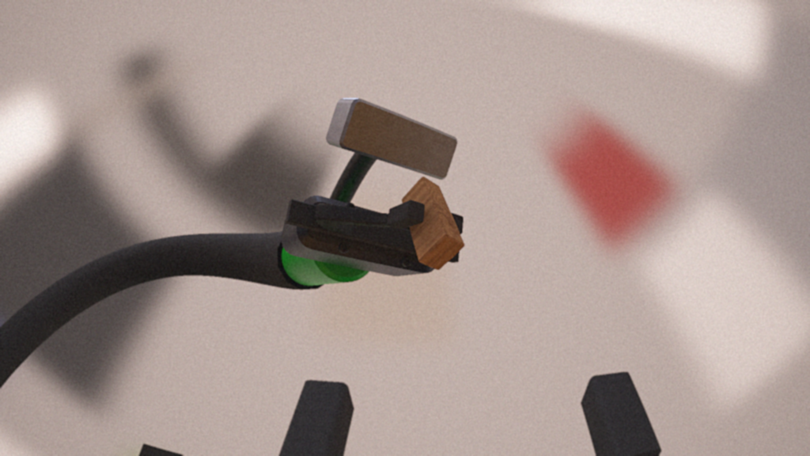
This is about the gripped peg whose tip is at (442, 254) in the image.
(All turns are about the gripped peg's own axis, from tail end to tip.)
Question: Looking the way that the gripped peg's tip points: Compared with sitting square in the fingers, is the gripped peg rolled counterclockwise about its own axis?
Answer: Yes
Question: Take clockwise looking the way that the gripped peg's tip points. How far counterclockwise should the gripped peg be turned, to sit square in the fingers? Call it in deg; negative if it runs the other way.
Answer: -10
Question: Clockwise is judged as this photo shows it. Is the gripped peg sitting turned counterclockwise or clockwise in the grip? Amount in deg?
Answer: Clockwise, 10°
